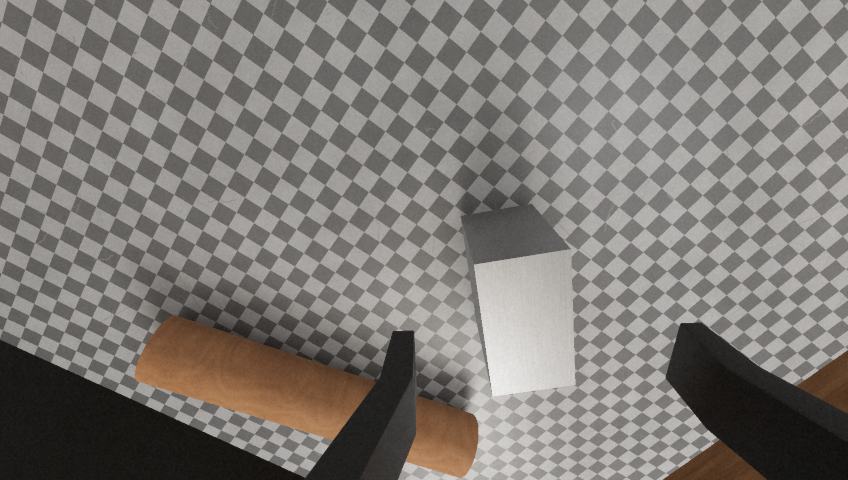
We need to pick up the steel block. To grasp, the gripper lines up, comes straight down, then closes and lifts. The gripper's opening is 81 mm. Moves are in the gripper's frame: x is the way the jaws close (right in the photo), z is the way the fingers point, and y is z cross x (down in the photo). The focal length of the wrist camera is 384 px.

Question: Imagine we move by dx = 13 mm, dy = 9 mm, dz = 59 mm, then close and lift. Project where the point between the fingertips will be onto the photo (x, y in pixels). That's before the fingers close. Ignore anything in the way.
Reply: [533, 285]

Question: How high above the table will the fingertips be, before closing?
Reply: 31 mm

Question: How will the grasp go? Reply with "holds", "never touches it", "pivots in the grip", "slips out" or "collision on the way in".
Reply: holds

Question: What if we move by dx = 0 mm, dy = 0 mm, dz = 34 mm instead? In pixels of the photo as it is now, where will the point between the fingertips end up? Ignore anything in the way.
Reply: [518, 298]

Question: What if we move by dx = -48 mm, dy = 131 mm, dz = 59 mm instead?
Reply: [413, 469]

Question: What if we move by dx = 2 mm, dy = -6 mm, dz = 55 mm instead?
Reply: [513, 261]

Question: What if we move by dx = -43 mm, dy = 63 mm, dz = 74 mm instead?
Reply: [416, 359]

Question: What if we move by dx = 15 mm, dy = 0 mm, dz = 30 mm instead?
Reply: [561, 303]
